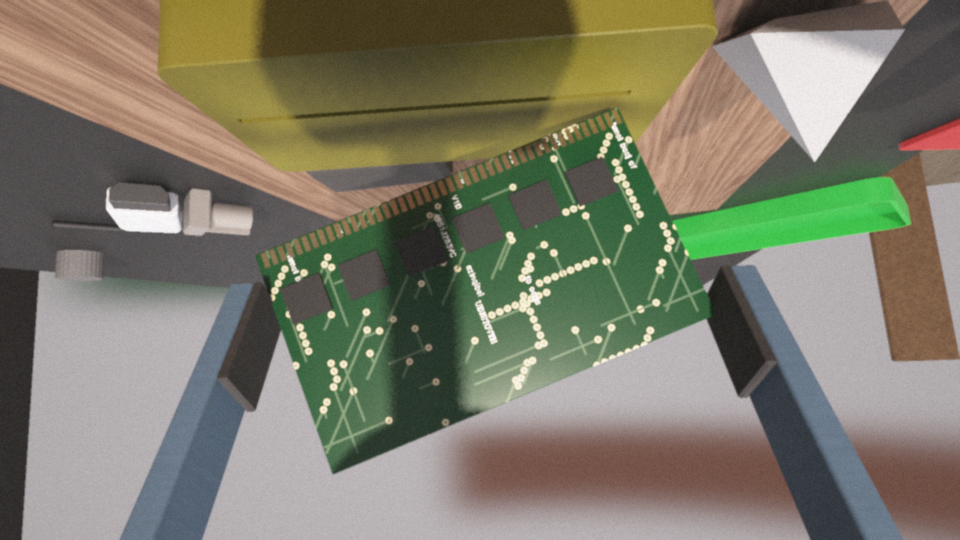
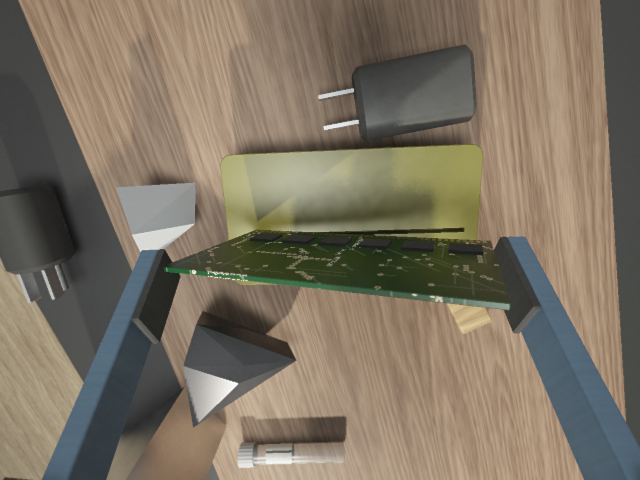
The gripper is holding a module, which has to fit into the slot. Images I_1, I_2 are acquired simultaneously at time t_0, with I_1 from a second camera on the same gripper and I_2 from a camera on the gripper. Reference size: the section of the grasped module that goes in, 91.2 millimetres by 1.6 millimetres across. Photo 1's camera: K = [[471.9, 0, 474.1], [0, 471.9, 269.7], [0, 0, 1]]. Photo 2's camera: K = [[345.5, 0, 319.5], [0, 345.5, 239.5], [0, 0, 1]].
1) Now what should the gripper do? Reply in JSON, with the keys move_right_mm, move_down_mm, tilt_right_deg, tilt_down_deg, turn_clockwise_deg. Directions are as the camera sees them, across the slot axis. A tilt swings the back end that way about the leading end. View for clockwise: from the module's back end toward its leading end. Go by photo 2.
{"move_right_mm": 0.1, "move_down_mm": 2.8, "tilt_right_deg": 19, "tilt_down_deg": 0, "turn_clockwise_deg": 0}
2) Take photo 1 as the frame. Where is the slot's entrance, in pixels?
(432, 107)
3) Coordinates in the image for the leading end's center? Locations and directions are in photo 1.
(437, 181)
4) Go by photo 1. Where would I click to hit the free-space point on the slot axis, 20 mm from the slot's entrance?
(436, 189)
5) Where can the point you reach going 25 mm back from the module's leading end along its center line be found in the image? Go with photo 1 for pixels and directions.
(478, 279)
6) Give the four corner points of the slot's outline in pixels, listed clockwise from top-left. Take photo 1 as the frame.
(245, 118), (622, 91), (620, 95), (249, 122)
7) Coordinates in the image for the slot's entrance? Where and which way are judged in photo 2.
(356, 233)
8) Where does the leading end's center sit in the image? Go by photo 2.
(358, 236)
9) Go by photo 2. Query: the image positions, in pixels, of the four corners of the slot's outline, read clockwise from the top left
(256, 233), (459, 227), (459, 232), (256, 238)
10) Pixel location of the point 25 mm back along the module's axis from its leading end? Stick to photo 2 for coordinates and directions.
(337, 254)
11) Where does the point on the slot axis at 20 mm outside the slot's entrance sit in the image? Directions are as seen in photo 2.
(359, 245)
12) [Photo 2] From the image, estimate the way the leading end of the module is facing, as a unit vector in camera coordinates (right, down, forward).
[0.37, -0.24, 0.90]
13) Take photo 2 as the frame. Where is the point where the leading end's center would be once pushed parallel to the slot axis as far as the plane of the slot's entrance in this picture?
(356, 226)
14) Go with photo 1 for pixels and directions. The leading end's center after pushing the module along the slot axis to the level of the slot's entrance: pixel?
(434, 112)
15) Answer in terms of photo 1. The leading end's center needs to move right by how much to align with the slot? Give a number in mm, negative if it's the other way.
-0.3
